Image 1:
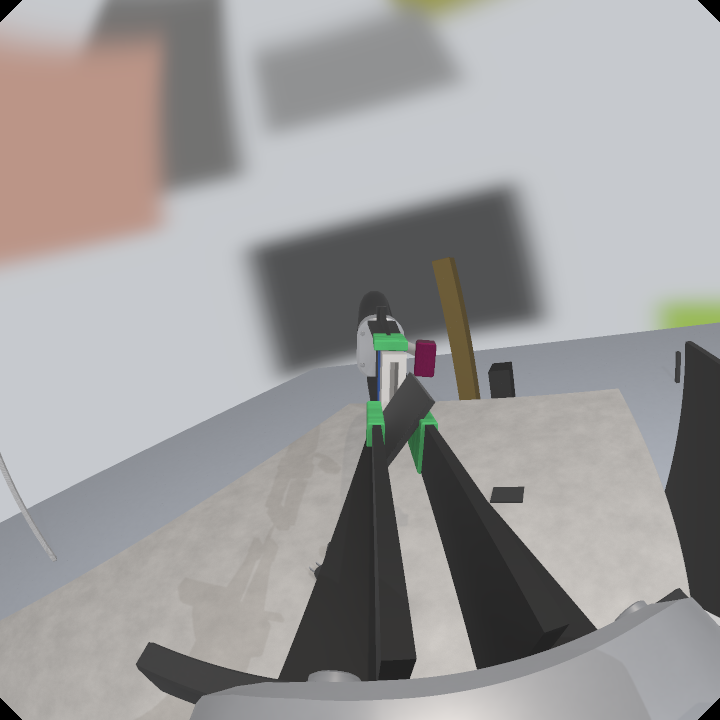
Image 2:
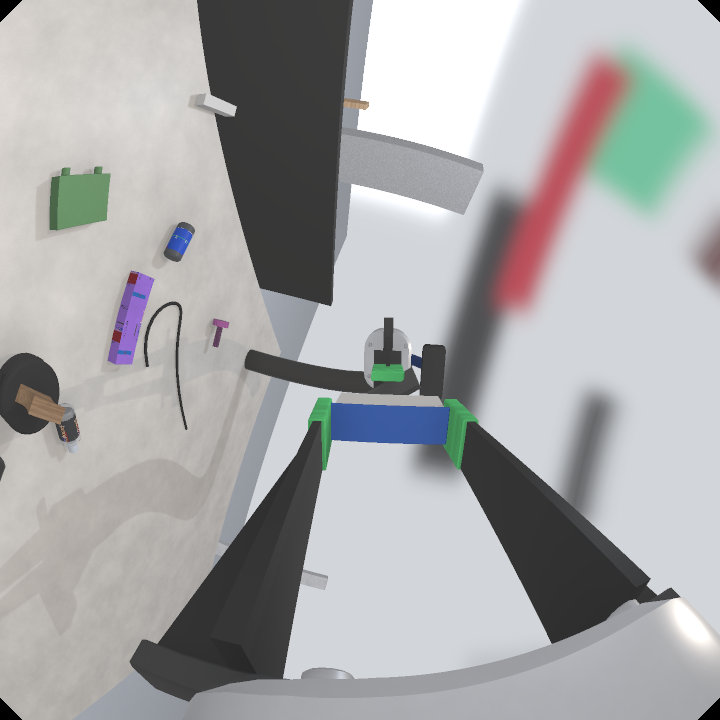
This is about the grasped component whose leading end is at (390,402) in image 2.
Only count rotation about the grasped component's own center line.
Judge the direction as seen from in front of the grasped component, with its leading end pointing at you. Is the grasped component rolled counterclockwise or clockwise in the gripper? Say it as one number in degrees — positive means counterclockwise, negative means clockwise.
32

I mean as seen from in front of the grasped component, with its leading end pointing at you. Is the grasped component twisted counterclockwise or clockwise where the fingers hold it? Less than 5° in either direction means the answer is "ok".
Counterclockwise

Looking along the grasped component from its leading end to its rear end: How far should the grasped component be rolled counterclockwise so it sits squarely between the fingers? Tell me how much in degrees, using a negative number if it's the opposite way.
-32

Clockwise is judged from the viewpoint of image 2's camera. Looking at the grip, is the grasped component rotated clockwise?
No
